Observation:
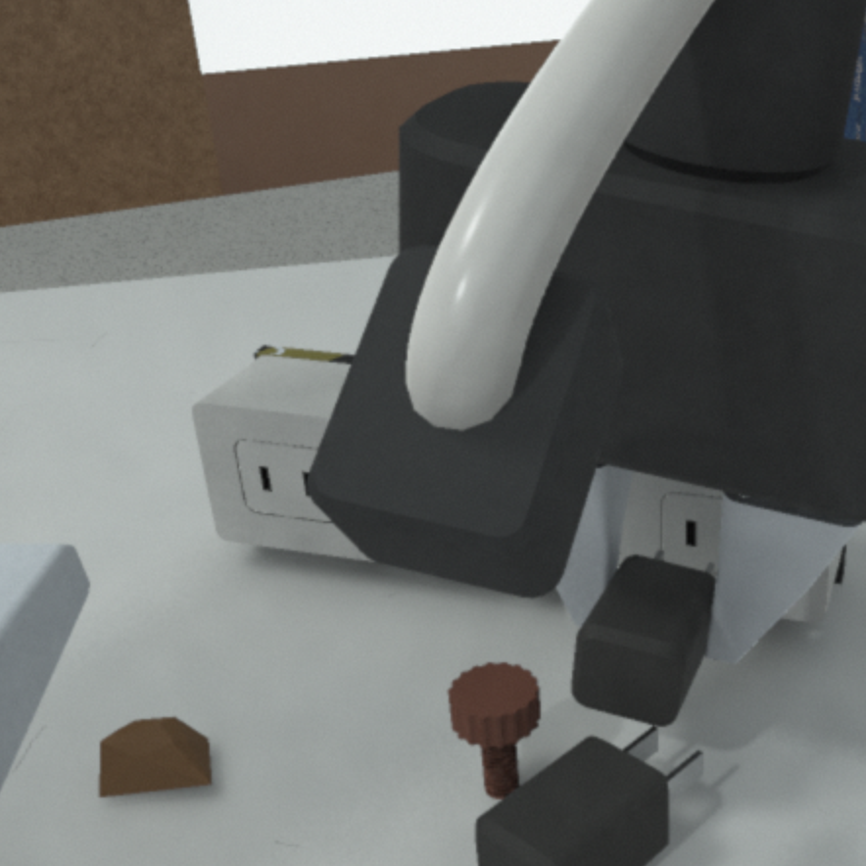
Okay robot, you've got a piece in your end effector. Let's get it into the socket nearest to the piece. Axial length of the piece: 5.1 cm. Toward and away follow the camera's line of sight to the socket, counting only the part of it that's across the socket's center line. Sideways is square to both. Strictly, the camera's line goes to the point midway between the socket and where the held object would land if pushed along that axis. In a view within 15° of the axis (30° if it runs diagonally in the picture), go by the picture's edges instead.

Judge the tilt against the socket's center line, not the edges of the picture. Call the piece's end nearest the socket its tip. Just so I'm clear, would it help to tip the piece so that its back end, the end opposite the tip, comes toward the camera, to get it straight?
No
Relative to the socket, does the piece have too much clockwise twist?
Yes.
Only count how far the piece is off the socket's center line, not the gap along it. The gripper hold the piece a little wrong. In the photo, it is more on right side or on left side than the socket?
Left side
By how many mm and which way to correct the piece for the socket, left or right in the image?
3.9 mm right
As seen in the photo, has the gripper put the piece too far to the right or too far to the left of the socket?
It has put it too far to the left.
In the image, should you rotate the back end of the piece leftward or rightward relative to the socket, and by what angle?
Rightward, 2°
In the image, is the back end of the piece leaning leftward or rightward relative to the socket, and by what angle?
Leftward, 2°
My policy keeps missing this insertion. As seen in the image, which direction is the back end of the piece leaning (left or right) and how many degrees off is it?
Left, 2 degrees
